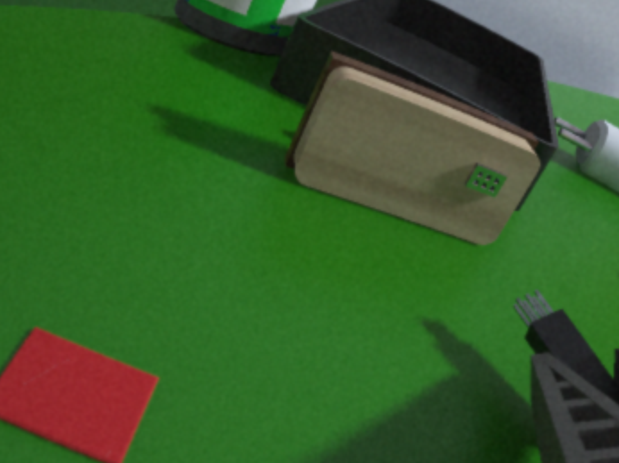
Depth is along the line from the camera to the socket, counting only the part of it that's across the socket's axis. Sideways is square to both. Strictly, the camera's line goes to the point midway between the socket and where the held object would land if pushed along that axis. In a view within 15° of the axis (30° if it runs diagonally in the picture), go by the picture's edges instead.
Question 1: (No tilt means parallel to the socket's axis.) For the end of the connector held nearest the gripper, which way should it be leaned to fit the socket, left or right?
left

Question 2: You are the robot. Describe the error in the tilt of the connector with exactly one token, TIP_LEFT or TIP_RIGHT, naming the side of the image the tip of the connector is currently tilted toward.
TIP_LEFT

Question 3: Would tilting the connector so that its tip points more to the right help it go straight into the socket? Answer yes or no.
yes

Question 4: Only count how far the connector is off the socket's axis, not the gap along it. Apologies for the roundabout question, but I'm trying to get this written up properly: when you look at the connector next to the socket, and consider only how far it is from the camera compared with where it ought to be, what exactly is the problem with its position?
It's too far from the camera

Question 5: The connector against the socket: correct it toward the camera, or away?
toward the camera

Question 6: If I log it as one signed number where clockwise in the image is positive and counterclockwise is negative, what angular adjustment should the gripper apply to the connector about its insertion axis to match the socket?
27.1°

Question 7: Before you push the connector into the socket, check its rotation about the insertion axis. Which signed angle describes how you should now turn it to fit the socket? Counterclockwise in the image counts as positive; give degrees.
-27.1°

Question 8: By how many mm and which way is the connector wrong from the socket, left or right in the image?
5 mm left

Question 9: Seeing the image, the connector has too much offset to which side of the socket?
The left

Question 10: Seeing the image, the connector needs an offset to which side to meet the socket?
The right

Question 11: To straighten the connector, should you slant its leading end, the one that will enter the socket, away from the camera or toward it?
away

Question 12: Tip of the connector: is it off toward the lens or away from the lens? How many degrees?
Toward the lens, 26.3°
